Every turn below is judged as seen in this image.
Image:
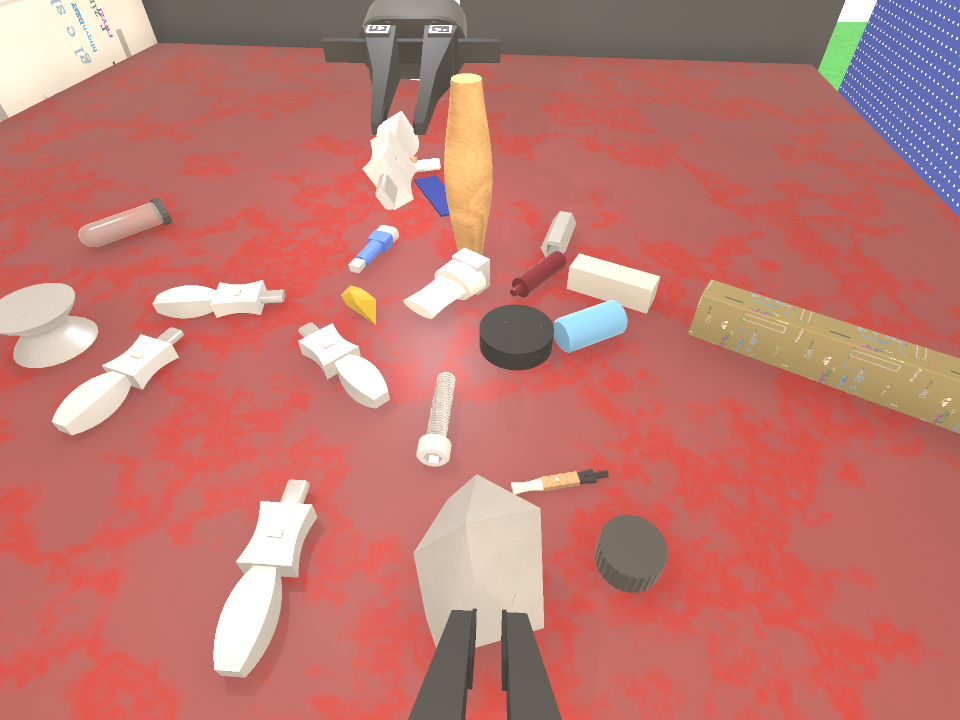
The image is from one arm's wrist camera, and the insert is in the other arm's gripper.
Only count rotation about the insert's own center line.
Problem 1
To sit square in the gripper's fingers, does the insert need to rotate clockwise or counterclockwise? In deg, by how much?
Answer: clockwise, 30 deg
